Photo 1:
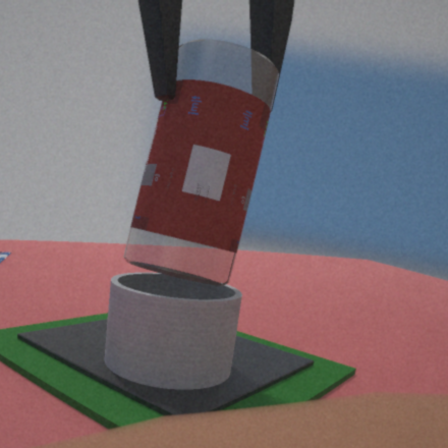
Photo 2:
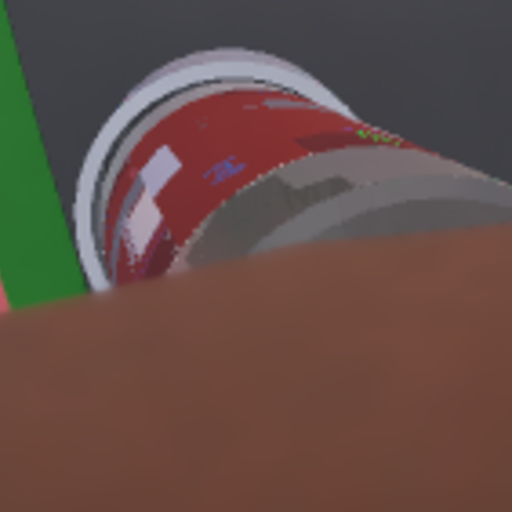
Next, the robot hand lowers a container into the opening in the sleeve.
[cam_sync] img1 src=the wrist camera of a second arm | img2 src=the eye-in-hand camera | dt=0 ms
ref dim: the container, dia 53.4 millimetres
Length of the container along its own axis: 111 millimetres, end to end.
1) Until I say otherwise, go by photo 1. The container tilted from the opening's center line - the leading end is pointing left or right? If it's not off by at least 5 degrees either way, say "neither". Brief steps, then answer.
Leading end at [175, 272]
50 mm back along its center line: [199, 174]
If it were straight, that would be at [187, 171]
The difference has a component of 12.9 px right
At about 2.07 px/mm, that's 12.9 / 2.07 = 6.2 mm
Its back end leans asin(6.2 / 50) = 7° that way, so its leading end points left
=> Left
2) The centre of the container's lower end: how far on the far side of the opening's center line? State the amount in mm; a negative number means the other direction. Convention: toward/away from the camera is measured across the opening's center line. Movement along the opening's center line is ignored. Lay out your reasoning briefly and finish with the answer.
Photo 1: leading end at [175, 272], opening at [176, 285]
Photo 2: leading end at [234, 215], opening at [234, 220]
Let g be the gap along the axis, d the offset away from photo 1's camera, and s the offset to the right in photo 1
s ≈ -1.3 mm
In photo 1 it looks 5.9 mm out along the axis: 0.98 g + 0.19 d = 5.9
In photo 2 it looks -0.9 mm out along the axis: 0.21 g - 0.74 d + 0.64 s = -0.9
Solving: g = 5.7 mm, d = 1.7 mm
=> 1.7
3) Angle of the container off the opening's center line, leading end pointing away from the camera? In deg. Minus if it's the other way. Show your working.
If it were straight, the container would be seen about 81° from end-on
It's seen about 86° from end-on
Its back end leans 86 - 81 = 5° away from the camera, so its leading end points toward the camera
=> -5
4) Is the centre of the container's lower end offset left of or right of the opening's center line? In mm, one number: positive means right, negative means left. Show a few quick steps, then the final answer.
Leading end at [175, 272], opening at [176, 285]
Gap along the axis ≈ 5.7 mm
Pushed straight in, it lands at [174, 284]
Its miss has a component of 2.6 px left
Scale that way ≈ 2.04 px/mm
Offset = 2.6 / 2.04 = 1.3 mm
=> -1.3
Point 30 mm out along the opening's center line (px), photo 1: [183, 224]
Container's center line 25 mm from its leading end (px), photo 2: [259, 244]
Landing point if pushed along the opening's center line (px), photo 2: [234, 209]
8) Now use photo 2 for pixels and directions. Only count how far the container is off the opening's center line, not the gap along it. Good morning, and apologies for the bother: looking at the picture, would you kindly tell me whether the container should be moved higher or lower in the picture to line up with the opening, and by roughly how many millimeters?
Lower, by 2.2 mm
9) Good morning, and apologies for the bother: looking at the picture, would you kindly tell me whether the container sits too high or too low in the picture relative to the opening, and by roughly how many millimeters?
Too high, by 2.2 mm
